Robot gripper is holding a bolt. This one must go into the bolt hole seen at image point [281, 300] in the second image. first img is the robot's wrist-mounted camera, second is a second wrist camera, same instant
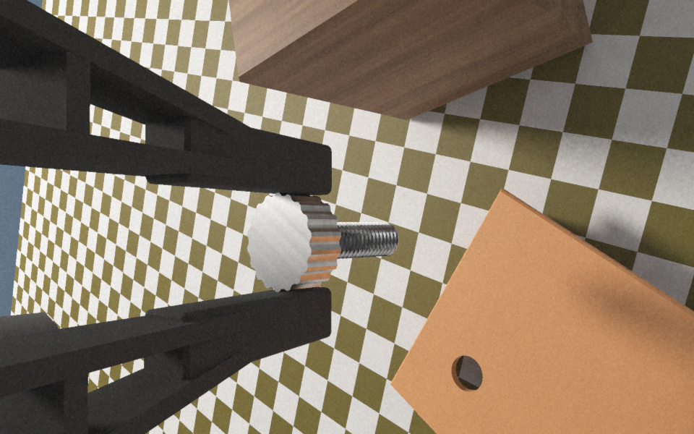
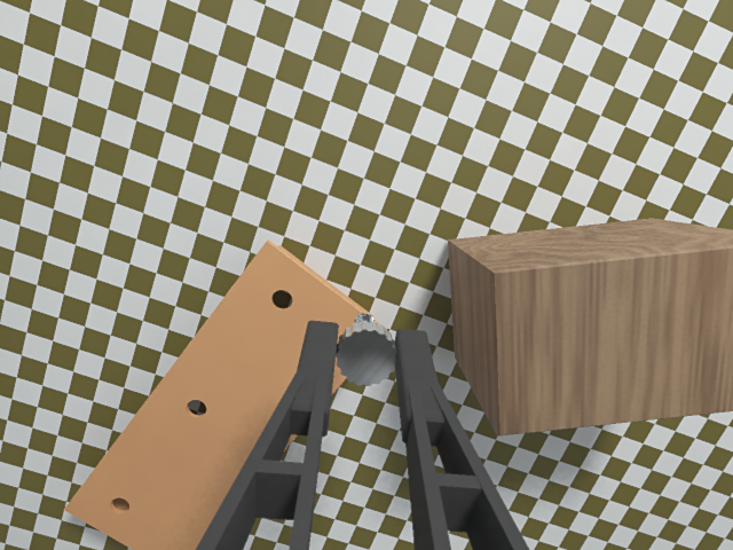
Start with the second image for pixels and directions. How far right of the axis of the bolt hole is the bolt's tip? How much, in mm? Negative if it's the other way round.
27
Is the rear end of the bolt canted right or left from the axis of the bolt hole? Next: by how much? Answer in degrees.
0.0°
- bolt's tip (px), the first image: (386, 239)
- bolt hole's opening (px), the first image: (466, 373)
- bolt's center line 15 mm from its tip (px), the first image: (327, 240)
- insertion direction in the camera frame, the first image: [0.68, 0.01, 0.73]
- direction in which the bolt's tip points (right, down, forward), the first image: [0.68, 0.01, 0.73]
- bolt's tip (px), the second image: (364, 321)
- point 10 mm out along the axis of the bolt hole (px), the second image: (276, 309)
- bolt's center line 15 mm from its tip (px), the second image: (365, 341)
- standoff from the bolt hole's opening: 22 mm
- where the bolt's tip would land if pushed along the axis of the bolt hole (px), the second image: (363, 299)
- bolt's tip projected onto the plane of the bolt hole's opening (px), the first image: (454, 237)
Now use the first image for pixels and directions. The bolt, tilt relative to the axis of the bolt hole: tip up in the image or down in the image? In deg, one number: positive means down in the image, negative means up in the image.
0.0
